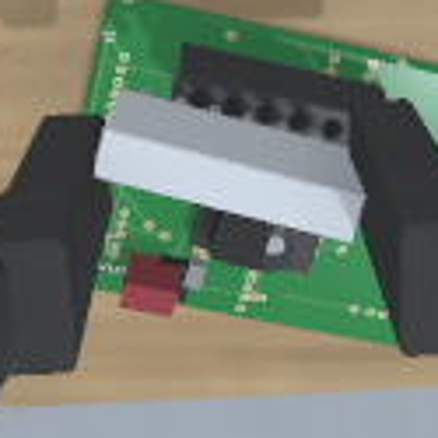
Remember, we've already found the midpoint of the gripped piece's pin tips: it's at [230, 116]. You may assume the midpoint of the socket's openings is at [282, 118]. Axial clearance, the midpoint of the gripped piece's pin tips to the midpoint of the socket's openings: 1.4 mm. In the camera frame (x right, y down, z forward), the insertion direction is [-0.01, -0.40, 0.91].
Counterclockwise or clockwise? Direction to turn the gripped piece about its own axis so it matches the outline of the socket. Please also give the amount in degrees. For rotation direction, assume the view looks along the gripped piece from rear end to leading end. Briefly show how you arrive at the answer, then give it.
Across its leading end, its midline runs from [141, 93] to [319, 139]
Matched to the socket, that would run from [141, 94] to [319, 139]
So it's rolled about 1° clockwise
Final answer: Counterclockwise, 1 degree

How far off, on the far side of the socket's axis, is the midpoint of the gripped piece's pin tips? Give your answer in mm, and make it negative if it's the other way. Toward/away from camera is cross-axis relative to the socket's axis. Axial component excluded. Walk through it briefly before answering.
Leading end at [230, 116], socket at [282, 118]
Gap along the axis ≈ 1.4 mm
Pushed straight in, it lands at [230, 111]
Its miss has a component of 10.4 px toward the camera
Scale that way ≈ 5.91 px/mm
Offset = 10.4 / 5.91 = 1.8 mm
Final answer: -1.8

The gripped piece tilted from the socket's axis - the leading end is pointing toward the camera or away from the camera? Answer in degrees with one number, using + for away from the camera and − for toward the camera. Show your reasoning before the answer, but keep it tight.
If it were straight, the gripped piece would be seen about 31° from end-on
It's seen about 18° from end-on
Its rear end leans 31 - 18 = 13° toward the camera, so its leading end points away from the camera
Final answer: 13

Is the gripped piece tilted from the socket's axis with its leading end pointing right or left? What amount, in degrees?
0 degrees

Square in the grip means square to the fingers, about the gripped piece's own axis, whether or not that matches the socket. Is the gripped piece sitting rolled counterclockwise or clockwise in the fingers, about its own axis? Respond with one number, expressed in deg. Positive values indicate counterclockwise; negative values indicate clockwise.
-18

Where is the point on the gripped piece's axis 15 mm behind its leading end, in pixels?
[229, 153]

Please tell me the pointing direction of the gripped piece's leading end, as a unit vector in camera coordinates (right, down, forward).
[0.01, -0.20, 0.98]

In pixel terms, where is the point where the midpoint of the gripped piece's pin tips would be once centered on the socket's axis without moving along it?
[283, 123]
